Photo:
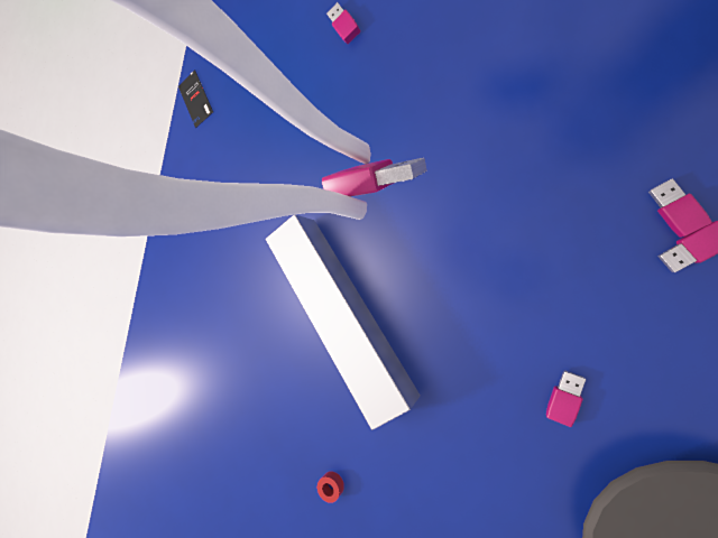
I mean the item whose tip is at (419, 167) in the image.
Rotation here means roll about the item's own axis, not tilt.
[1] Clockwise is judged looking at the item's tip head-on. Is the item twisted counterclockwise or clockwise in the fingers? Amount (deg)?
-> counterclockwise, 24.8 degrees
